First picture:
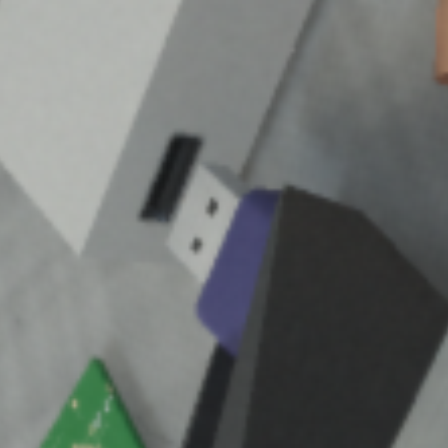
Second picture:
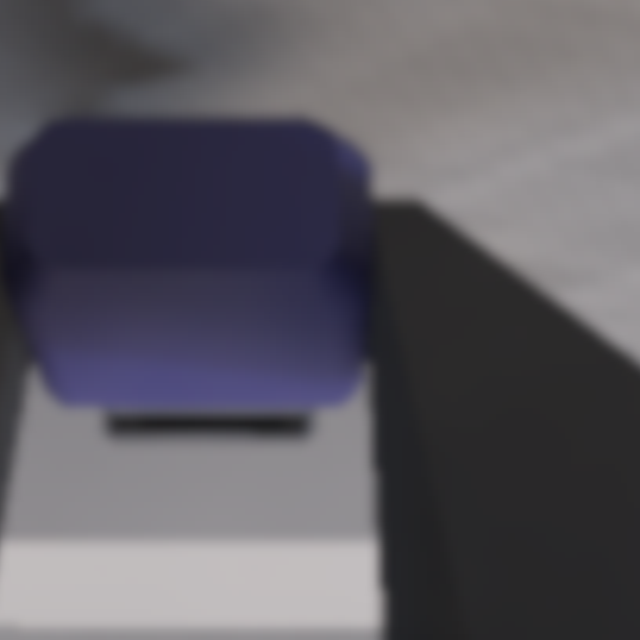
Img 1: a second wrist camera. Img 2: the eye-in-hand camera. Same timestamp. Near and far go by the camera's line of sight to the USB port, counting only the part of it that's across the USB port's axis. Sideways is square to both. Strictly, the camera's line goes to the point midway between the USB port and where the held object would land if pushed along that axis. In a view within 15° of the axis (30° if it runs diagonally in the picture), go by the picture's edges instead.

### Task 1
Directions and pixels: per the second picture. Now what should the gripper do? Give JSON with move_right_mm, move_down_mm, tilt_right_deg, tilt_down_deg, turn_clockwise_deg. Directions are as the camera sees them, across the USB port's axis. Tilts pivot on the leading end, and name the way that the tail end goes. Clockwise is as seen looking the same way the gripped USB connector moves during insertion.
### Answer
{"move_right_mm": -0.1, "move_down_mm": -0.1, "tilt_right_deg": 0, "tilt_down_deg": 0, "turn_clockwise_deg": 0}
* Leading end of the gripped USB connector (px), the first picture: (196, 205)
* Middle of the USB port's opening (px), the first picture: (171, 178)
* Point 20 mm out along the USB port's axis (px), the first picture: (252, 259)
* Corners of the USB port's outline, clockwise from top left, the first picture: (173, 133), (203, 138), (169, 222), (138, 218)
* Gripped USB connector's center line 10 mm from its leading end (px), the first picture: (237, 246)
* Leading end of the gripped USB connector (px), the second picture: (208, 374)
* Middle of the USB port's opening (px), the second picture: (209, 395)
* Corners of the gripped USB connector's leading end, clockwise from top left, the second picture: (110, 337), (307, 338), (307, 411), (108, 411)
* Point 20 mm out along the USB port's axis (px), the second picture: (200, 324)
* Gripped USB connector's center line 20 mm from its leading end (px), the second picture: (197, 297)
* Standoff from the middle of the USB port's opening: 6.7 mm
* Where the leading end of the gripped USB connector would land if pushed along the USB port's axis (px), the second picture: (211, 396)
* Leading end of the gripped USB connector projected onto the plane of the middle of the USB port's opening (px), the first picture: (170, 179)
